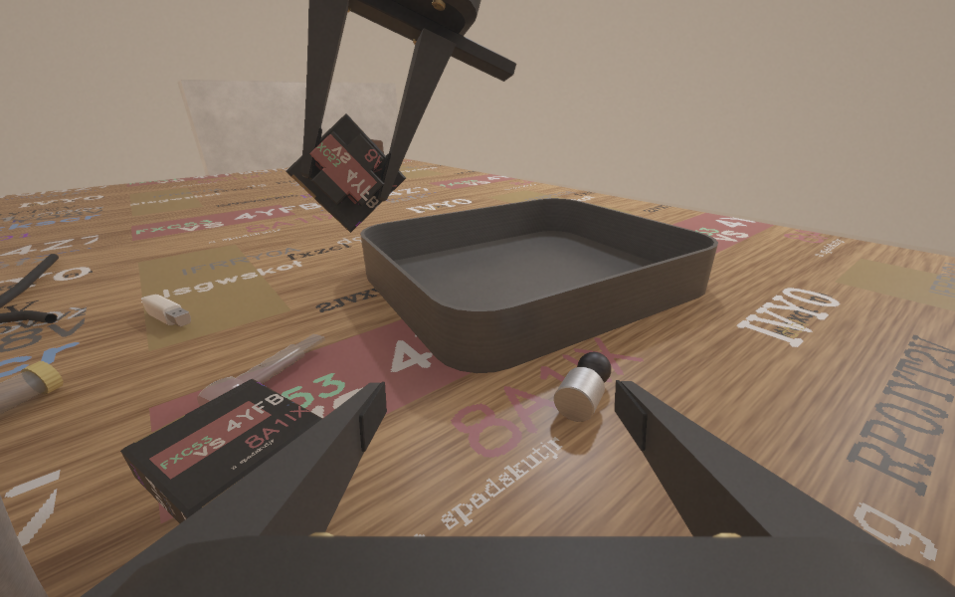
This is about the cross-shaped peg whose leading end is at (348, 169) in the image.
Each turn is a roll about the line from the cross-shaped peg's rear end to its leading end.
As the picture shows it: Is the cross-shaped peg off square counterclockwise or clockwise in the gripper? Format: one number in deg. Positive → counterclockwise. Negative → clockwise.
-29.9

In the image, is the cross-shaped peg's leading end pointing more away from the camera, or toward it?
Toward
